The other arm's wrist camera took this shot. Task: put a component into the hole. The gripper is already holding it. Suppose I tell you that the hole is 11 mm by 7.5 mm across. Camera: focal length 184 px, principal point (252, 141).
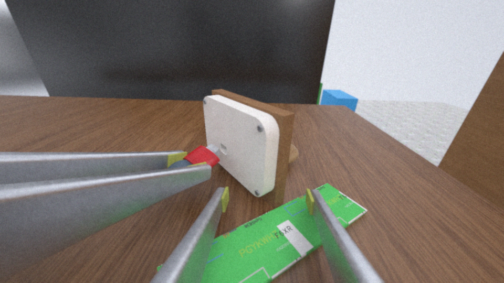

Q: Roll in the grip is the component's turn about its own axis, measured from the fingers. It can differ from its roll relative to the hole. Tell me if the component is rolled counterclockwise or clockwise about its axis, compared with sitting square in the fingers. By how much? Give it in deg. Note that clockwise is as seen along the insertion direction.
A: Unclear from this view: probably between 31° clockwise and 7° counterclockwise. A closer look or another angle would help.
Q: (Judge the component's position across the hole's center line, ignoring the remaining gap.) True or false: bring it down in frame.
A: True
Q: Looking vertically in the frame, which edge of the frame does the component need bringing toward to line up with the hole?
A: The bottom edge
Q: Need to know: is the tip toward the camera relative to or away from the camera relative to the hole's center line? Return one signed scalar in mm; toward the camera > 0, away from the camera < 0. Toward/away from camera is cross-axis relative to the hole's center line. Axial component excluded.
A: -3
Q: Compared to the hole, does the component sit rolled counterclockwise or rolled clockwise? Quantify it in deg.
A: Hard to tell from this view: probably between 41° clockwise and 3° clockwise. A closer look or another angle would help.
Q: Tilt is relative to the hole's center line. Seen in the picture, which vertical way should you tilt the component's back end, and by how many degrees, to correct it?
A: Up, 19°
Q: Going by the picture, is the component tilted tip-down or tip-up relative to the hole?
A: tip-up
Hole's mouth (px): (223, 149)
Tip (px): (215, 148)
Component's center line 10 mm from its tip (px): (206, 155)
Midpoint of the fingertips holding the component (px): (195, 163)
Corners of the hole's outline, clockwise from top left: (219, 142), (226, 147), (226, 155), (220, 150)
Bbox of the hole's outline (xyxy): [219, 142, 226, 155]
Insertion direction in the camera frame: [0.79, -0.26, 0.56]
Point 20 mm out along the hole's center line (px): (201, 156)
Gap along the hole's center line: 6 mm
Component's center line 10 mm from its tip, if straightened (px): (204, 152)
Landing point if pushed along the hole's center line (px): (221, 146)
